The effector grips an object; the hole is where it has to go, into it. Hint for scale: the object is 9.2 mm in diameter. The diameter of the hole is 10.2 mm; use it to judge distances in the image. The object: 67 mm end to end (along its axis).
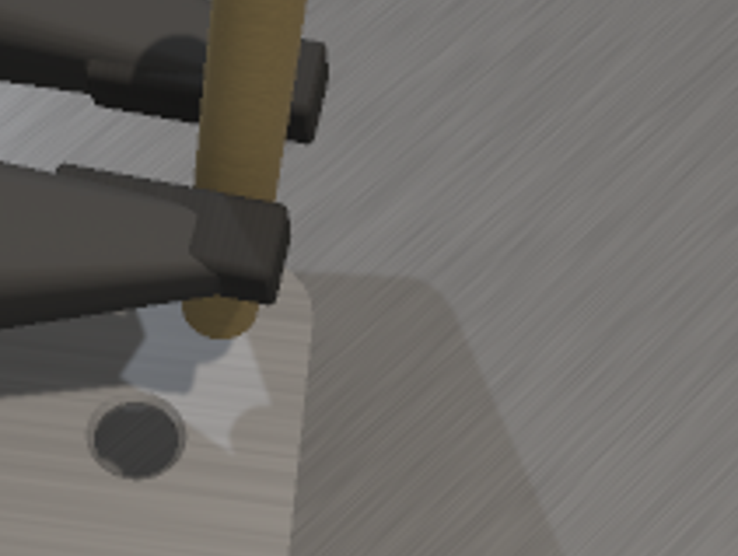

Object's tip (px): [219, 306]
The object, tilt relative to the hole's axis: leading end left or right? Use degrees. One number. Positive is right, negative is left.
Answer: -1
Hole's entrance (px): [136, 435]
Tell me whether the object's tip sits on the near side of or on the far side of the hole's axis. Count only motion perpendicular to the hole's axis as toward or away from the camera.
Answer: Far side
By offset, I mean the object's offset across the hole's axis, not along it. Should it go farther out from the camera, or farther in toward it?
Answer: Farther in toward the camera, 12.8 mm.
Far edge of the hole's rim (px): [139, 398]
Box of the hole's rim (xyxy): [93, 398, 178, 473]
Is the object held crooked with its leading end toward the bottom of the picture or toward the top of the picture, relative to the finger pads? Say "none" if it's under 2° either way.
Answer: Down
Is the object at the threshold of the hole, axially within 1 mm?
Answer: No
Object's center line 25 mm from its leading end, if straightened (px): [232, 187]
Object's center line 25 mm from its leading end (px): [234, 189]
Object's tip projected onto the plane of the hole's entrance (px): [215, 349]
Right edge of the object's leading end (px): [258, 309]
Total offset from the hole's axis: 15.5 mm
